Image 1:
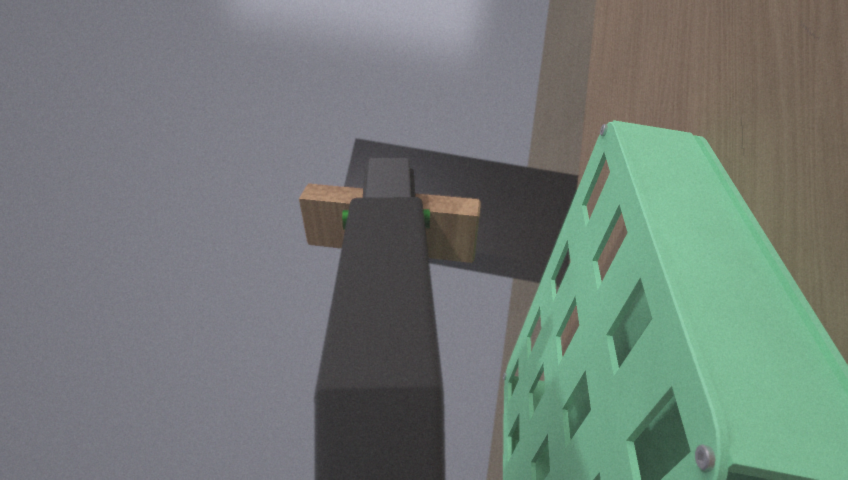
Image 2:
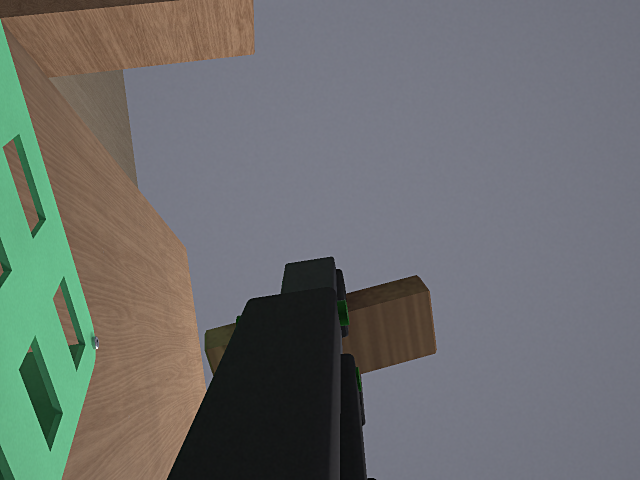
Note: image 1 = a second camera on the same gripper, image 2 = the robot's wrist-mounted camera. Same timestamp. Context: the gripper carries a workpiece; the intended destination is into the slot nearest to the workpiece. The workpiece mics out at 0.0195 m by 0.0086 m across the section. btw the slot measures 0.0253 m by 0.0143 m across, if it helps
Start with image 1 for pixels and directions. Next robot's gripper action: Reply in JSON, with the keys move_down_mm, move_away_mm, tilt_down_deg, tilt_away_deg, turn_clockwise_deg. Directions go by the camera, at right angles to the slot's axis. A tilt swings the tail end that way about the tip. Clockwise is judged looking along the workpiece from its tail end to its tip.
{"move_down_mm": -2.2, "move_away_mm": 3.1, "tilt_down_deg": -4, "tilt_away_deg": -4, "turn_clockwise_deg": 0}
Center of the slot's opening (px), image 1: [608, 247]
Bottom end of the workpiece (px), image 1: [477, 232]
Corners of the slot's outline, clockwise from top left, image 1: [619, 203], [627, 232], [597, 290], [592, 260]
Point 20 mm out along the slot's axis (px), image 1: [546, 237]
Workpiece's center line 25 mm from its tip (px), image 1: [400, 224]
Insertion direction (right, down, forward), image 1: [0.98, 0.17, -0.05]
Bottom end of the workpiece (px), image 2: [214, 371]
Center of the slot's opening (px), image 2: [42, 393]
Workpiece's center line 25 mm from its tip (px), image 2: [310, 345]
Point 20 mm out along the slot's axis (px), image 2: [124, 378]
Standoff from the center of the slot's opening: 0.043 m
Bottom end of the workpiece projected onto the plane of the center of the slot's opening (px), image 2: [39, 403]
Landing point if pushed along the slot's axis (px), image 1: [610, 255]

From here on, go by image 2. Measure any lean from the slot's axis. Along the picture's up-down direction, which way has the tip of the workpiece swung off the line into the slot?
Downward

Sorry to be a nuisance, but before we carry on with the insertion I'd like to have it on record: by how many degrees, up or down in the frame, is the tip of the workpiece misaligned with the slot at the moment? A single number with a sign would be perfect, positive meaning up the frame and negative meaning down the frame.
-5°
